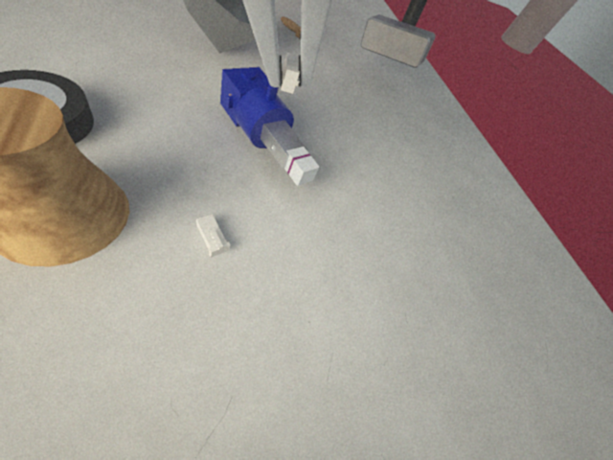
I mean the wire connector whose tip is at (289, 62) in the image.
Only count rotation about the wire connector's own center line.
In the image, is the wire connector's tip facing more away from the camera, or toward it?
away
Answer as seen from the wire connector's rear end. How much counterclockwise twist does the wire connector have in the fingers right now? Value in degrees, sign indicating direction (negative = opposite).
-18
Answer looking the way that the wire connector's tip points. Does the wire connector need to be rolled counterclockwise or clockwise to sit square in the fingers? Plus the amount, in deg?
18° counterclockwise
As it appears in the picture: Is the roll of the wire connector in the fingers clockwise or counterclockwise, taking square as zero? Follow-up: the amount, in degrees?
18° clockwise
